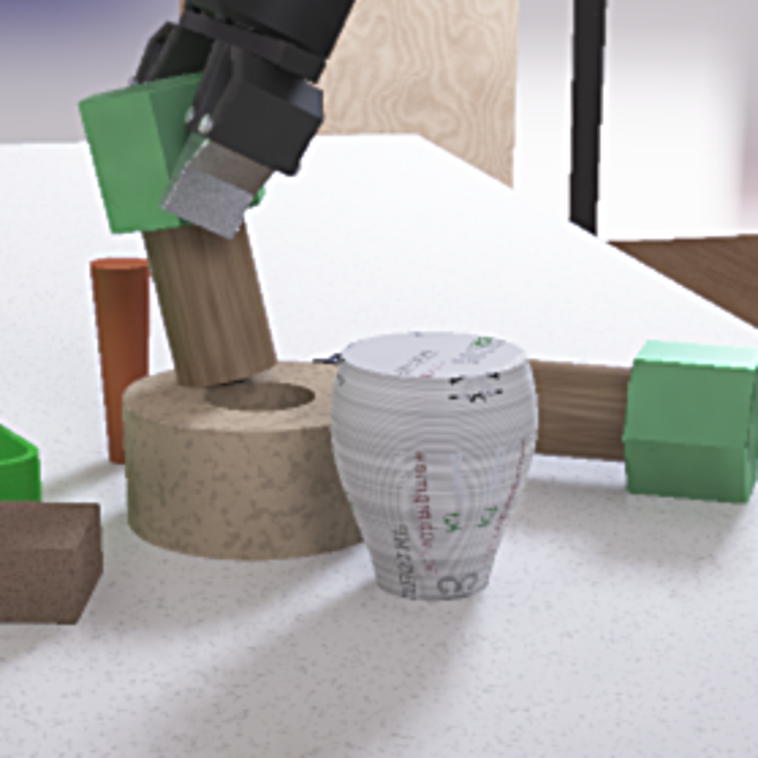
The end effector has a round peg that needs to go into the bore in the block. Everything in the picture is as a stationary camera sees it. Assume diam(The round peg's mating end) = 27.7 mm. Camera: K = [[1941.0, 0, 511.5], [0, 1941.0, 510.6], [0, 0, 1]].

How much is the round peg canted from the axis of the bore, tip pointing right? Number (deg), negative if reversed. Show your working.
Tip at (228, 371)
50 mm back along its center line: (184, 189)
If it were straight, that would be at (222, 186)
The difference has a component of 38.5 px left
At about 3.86 px/mm, that's 38.5 / 3.86 = 10.0 mm
Its back end leans asin(10.0 / 50) = 12° that way, so its tip points right
So: 12
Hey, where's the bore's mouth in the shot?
(260, 396)
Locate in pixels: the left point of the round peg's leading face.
(177, 382)
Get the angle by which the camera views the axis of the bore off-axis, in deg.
74°
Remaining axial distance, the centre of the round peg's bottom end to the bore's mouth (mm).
3.0 mm
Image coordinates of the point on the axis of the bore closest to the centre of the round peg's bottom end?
(259, 385)
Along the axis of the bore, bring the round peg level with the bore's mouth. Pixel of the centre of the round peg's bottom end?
(228, 382)
